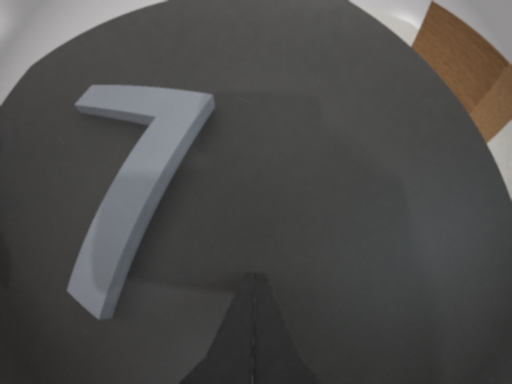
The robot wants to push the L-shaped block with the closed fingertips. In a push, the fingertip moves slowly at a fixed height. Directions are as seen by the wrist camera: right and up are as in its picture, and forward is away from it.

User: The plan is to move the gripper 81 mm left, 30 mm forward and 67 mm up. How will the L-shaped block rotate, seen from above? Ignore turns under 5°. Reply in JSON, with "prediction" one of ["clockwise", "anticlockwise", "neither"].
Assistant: {"prediction": "neither"}

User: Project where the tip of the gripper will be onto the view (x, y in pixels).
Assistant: [126, 140]

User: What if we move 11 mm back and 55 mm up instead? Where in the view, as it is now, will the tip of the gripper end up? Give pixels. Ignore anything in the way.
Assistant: [254, 133]
